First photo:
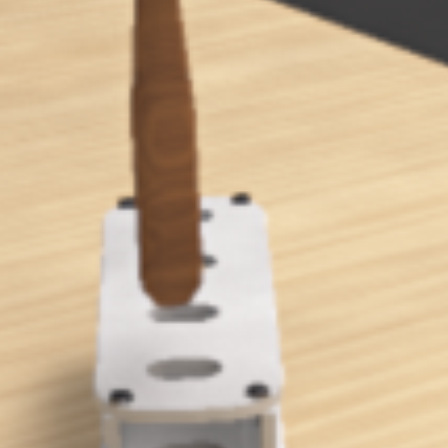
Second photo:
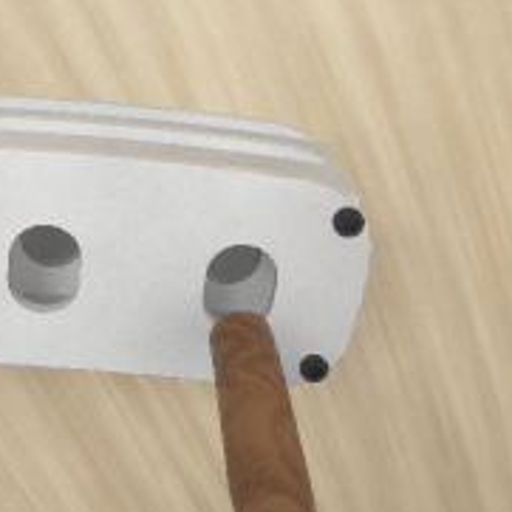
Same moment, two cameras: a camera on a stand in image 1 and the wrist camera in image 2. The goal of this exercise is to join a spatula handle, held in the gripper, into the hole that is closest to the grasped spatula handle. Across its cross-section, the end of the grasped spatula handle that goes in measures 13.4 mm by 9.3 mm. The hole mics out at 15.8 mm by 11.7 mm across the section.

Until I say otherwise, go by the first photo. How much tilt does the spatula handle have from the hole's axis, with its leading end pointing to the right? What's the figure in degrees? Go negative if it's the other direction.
0

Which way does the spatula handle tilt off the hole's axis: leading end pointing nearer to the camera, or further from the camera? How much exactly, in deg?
0°

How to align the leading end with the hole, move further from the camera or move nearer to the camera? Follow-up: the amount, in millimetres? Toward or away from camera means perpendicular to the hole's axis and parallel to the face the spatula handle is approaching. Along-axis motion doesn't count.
0.6 mm nearer

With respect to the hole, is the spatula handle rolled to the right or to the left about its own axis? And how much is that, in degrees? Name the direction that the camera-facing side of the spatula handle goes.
25° right

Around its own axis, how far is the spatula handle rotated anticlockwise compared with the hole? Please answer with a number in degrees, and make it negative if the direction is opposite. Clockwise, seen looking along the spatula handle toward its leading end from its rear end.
25
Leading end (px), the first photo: (172, 302)
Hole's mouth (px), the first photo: (184, 368)
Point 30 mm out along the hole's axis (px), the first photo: (177, 230)
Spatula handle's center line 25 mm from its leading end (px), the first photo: (166, 184)
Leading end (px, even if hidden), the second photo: (242, 337)
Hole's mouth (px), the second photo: (239, 288)
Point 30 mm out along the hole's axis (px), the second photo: (259, 380)
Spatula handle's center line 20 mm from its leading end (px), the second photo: (255, 407)
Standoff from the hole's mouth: 14.4 mm
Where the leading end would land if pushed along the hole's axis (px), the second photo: (234, 297)
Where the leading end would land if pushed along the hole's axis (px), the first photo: (176, 368)

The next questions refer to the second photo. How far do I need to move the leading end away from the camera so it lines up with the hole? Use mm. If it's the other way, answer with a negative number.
-1.4

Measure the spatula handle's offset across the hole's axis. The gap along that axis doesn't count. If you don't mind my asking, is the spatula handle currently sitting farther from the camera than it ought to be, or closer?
farther
